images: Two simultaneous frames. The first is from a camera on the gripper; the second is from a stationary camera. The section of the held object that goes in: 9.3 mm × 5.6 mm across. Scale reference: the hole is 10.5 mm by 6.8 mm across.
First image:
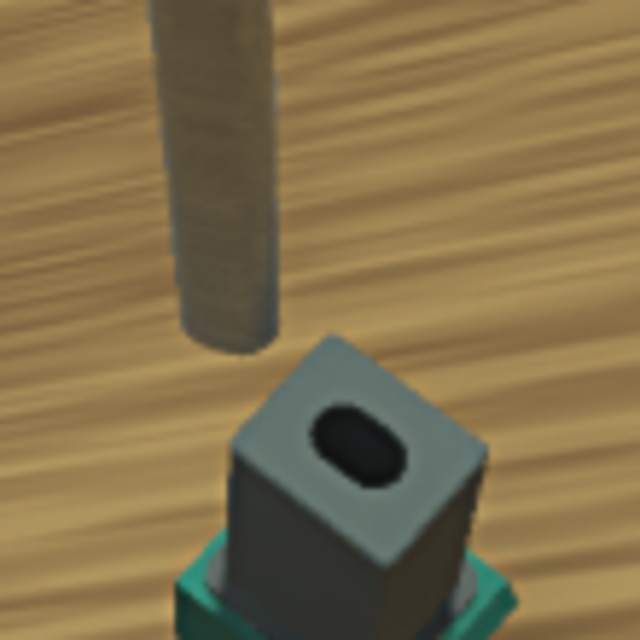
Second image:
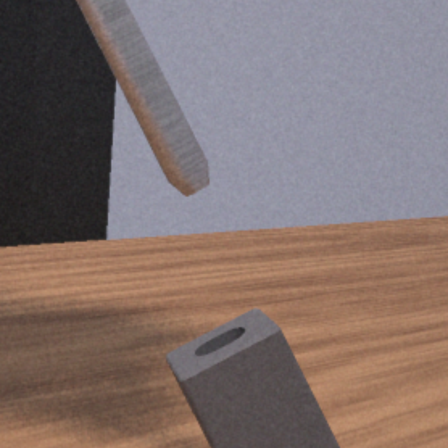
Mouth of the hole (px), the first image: [359, 446]
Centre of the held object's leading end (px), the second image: [197, 190]
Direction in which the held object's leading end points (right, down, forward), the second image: [0.45, 0.89, -0.05]
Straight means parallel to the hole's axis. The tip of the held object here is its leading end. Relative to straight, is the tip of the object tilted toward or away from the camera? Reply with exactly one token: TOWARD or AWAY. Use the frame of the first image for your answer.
AWAY
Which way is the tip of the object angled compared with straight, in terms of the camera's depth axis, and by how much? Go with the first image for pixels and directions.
Away from the camera, 2.9°
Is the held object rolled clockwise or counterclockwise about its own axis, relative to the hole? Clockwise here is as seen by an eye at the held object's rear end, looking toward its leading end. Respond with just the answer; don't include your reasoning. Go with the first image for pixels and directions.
Counterclockwise
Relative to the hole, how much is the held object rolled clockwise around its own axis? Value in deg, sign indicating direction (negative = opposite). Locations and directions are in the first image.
-26.6
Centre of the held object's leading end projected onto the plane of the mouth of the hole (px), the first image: [226, 445]
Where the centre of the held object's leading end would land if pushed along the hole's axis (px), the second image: [255, 306]
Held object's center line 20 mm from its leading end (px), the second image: [150, 98]
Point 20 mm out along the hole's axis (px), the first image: [370, 361]
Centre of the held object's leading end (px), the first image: [230, 337]
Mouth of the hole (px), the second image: [219, 341]
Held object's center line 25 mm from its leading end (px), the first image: [224, 224]
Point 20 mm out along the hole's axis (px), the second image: [172, 245]
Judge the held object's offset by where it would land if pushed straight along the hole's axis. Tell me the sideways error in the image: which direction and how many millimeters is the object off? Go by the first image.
Left, 13.0 mm
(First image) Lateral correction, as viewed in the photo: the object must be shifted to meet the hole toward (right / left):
Right
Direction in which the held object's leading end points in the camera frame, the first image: [0.12, 0.40, 0.91]
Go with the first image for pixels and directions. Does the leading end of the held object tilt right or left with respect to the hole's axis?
Right
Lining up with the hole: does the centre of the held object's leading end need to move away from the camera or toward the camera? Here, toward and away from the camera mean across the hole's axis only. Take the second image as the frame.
Toward
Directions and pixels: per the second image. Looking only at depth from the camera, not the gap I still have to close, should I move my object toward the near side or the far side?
Toward the near side.
